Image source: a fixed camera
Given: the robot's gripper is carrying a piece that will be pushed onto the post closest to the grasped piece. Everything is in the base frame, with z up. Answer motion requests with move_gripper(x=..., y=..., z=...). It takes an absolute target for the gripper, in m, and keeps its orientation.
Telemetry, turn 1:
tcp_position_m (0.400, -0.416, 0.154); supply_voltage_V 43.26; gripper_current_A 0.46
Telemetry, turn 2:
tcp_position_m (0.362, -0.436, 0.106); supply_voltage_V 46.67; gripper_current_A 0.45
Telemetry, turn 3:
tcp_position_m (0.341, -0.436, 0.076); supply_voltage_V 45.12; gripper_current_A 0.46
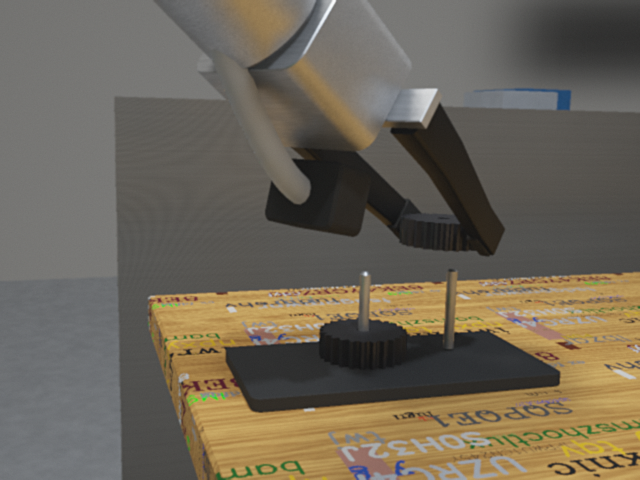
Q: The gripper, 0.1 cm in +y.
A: move_gripper(x=0.341, y=-0.435, z=0.076)
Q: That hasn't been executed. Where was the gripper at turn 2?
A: (0.362, -0.436, 0.106)
